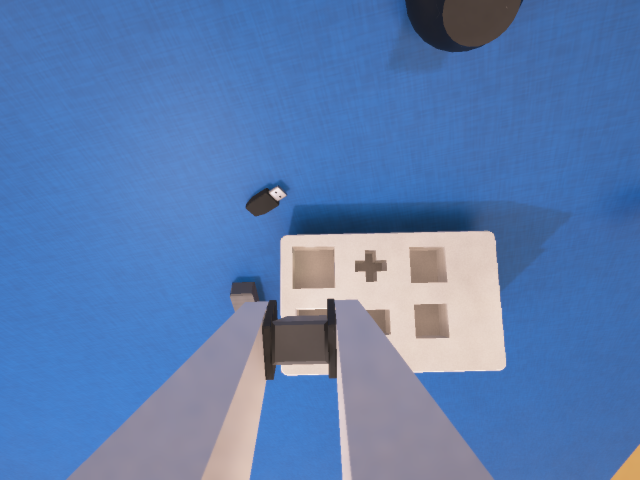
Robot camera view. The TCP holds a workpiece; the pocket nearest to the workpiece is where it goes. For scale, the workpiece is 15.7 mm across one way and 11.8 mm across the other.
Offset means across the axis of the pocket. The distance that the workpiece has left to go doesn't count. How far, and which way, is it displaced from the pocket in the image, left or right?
1 mm left
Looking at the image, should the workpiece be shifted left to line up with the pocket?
No
